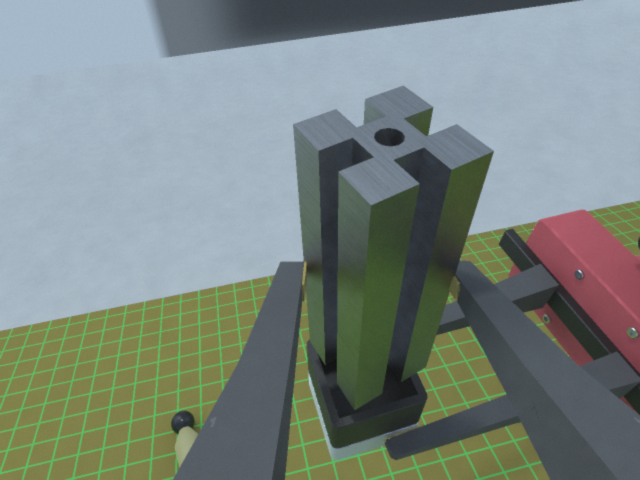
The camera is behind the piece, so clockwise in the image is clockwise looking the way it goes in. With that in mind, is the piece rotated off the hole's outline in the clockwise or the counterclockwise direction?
It's rotated off in the counterclockwise direction.
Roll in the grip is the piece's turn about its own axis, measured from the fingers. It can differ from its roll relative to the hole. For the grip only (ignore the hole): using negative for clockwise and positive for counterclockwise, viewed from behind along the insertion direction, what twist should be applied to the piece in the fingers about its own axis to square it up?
-31°
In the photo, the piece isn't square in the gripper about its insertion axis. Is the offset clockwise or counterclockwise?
Counterclockwise
